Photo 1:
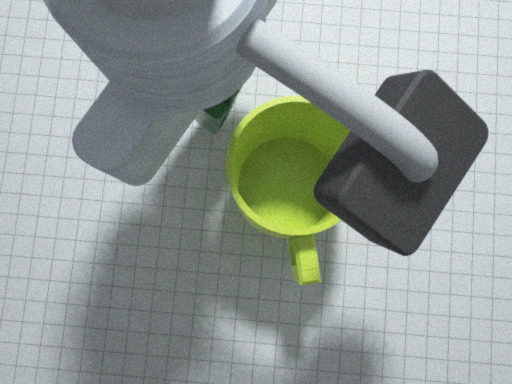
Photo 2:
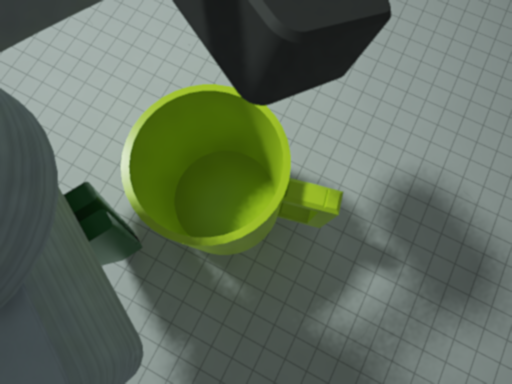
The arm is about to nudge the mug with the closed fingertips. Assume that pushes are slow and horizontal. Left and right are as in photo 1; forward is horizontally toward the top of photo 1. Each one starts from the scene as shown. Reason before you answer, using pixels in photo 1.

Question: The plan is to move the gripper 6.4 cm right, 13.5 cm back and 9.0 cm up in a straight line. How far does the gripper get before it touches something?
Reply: Path of the gripper's tip: (212, 120) to (318, 332)
Height above the table: 0.6 cm to 9.6 cm
After 1.8 cm, a finger hits the mug at (245, 117).
Answer: About 1.8 cm

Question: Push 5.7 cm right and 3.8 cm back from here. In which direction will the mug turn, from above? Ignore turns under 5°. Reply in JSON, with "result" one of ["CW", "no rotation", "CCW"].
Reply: Center of mass: (291, 186)
Path: (212, 120) to (289, 171)
Looking along the push, its line passes 1.3 cm left of the center of mass.
Pushing on the left turns it clockwise.
Answer: {"result": "CW"}

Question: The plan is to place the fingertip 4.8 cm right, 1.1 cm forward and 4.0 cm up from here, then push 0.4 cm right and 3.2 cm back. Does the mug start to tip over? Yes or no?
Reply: Center of mass: (291, 186)
Path: (279, 87) to (285, 135)
The push is 4.5 cm up, and the edge of the base is 3.3 cm past the center of mass.
Tipping takes table friction over about 0.7, and most tables have less.
Answer: No

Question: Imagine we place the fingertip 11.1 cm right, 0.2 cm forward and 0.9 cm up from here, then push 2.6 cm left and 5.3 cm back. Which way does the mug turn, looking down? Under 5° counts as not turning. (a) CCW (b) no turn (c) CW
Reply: Center of mass: (291, 186)
Path: (364, 114) to (330, 187)
Looking along the push, its line passes 2.5 cm left of the center of mass.
Pushing on the left turns it clockwise.
Answer: c

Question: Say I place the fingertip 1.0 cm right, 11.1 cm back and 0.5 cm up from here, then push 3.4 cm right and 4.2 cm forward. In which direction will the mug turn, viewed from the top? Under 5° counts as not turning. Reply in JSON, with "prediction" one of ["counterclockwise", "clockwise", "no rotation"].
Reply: Center of mass: (291, 186)
Path: (223, 273) to (272, 212)
Looking along the push, its line passes 0.1 cm right of the center of mass.
That leaves almost no lever to turn it.
Answer: {"prediction": "no rotation"}

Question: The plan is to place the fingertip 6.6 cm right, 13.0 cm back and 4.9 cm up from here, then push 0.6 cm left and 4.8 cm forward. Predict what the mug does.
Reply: Center of mass: (291, 186)
Path: (311, 309) to (300, 229)
The line of the push goes through the center of mass.
That leaves almost no lever to turn it.
Answer: It slides along with almost no turn.
